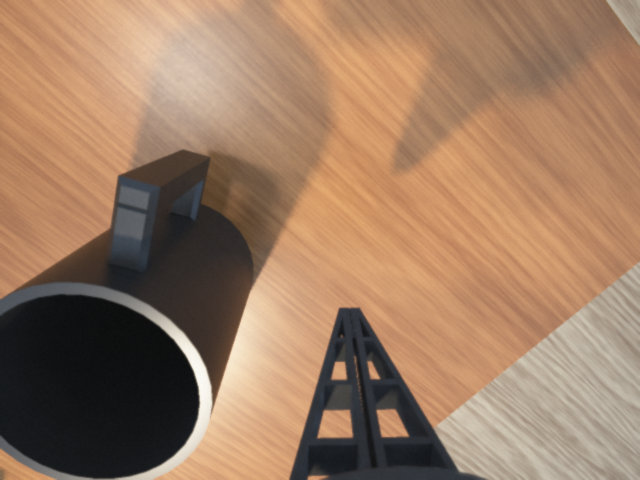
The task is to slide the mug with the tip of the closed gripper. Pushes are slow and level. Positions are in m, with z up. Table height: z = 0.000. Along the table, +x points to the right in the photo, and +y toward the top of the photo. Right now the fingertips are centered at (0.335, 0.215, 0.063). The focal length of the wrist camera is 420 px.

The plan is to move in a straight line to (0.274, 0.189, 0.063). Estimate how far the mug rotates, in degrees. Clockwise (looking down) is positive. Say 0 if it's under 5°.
29

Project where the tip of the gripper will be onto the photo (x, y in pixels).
(192, 377)

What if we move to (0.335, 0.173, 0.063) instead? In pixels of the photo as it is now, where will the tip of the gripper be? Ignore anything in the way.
(346, 409)

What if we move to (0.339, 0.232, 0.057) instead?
(357, 268)

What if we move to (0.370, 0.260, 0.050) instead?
(442, 191)

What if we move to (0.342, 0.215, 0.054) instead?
(364, 305)

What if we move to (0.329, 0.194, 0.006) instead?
(326, 298)

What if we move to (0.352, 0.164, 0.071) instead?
(390, 439)

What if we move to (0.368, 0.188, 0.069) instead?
(433, 385)
